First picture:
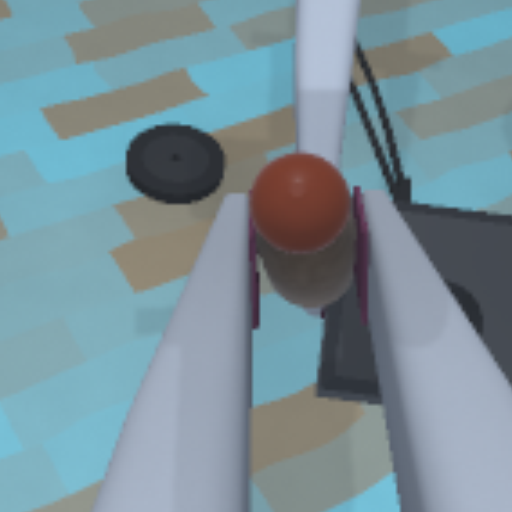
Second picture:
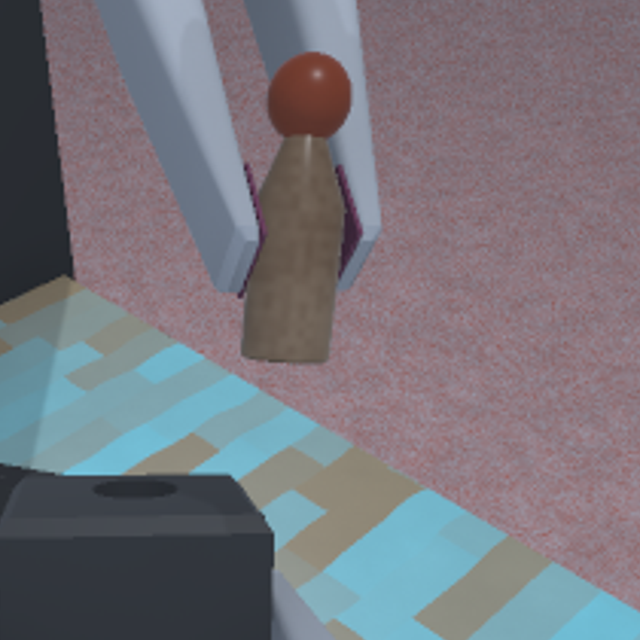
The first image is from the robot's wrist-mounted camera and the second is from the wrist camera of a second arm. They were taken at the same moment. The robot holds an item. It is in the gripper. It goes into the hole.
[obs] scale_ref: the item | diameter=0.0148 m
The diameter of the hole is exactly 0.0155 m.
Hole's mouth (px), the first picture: (441, 321)
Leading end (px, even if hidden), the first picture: (310, 264)
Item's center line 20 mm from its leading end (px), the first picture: (306, 237)
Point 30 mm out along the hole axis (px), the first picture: (467, 299)
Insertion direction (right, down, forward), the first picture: [0.00, 0.28, 0.96]
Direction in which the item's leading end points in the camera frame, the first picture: [0.06, 0.31, 0.95]
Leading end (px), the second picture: (284, 359)
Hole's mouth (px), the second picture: (135, 488)
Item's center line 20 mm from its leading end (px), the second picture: (296, 234)
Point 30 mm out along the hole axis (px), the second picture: (133, 315)
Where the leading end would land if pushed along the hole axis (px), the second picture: (280, 490)
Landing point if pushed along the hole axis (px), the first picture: (307, 284)
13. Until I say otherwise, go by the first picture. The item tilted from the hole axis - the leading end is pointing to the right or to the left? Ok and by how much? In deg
Right, 3 degrees
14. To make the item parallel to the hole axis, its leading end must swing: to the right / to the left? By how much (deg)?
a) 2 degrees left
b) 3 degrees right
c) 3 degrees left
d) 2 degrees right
c
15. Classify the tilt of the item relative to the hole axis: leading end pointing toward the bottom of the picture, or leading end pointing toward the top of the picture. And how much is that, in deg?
Down, 2 degrees
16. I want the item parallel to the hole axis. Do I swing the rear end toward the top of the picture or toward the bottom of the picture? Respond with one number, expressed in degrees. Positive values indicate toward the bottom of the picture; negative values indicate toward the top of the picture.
2
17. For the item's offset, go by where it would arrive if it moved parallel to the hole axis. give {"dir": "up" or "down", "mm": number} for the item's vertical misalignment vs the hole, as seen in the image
{"dir": "up", "mm": 7}
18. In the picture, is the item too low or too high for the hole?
It's too high in the picture.
